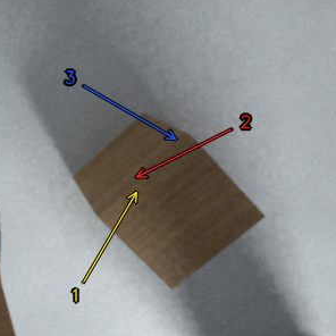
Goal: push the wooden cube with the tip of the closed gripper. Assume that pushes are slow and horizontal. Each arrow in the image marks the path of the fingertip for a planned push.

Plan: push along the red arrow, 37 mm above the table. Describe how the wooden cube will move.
It slides, and turns counterclockwise by about 40° (seen from above).
